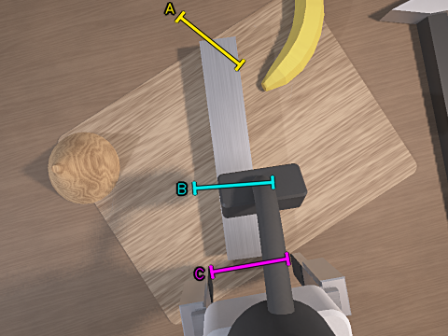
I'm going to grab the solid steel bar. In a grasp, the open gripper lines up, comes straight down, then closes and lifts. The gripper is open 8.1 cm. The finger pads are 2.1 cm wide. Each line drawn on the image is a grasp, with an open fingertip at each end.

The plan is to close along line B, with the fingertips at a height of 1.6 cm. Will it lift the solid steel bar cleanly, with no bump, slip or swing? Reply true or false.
false
